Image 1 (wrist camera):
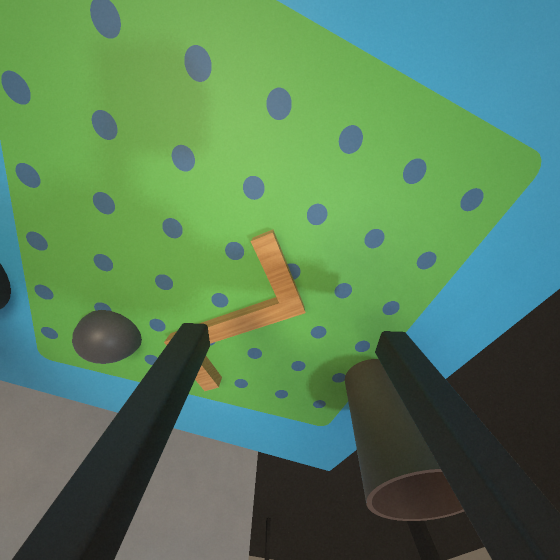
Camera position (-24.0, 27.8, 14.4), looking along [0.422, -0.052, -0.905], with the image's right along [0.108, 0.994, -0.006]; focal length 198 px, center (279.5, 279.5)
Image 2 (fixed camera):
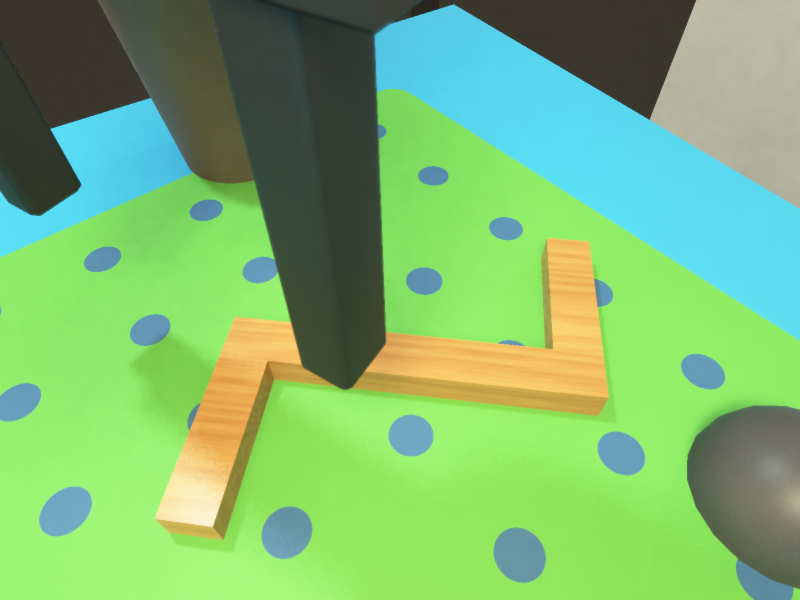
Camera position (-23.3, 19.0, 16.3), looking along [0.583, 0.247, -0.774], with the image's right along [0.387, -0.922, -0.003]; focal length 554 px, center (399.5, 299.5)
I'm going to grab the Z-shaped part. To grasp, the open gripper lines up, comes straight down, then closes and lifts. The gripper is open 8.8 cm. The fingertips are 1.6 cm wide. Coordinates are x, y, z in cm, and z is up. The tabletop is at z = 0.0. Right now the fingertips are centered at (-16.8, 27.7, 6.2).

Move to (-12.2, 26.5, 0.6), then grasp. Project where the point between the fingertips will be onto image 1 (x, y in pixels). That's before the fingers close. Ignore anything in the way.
(279, 335)

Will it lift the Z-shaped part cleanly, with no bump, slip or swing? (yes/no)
no
